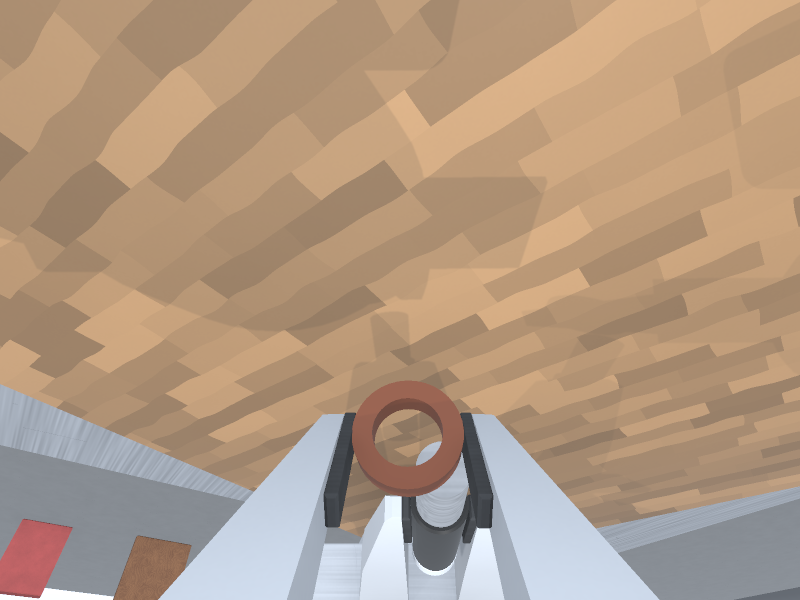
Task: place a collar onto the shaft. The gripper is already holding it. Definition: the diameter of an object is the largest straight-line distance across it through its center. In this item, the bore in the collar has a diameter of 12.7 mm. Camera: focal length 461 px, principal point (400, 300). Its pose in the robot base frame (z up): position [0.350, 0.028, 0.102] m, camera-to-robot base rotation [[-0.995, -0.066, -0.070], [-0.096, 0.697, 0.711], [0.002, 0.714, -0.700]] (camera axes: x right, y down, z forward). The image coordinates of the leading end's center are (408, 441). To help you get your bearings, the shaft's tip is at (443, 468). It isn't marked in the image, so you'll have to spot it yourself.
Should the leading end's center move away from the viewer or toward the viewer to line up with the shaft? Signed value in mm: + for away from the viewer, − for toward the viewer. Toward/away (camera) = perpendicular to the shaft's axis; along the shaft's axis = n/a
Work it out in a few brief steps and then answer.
Leading end at (408, 441), shaft at (443, 468)
Gap along the axis ≈ 9.5 mm
Pushed straight on, it lands at (409, 459)
Its miss has a component of 6.7 px away from the viewer
Scale that way ≈ 4.96 px/mm
Offset = 6.7 / 4.96 = 1.4 mm
=> -1.4

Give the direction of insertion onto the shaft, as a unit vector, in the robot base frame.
[-0.13, 0.99, -0.09]

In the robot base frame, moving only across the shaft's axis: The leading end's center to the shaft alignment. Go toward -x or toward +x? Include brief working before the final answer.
Move to the right ≈ 6.9 mm, along [-0.99, -0.12, 0.07]
Move away from the viewer ≈ -1.3 mm, along [-0.06, -0.09, -0.99]
x: 6.9 × -0.99 + -1.3 × -0.06 = -6.8 mm
=> -x

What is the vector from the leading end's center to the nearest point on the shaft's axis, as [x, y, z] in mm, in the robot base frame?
[-6.8, -0.7, 1.8]

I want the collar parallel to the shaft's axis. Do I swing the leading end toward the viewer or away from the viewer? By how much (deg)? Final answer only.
Toward, 2°

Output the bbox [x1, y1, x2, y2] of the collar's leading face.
[355, 392, 462, 496]

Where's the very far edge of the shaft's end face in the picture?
(443, 441)

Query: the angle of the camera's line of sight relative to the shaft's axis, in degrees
20°

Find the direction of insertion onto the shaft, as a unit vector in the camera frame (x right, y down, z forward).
[0.03, 0.64, 0.77]

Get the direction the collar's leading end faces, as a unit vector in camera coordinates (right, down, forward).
[0.05, 0.61, 0.79]
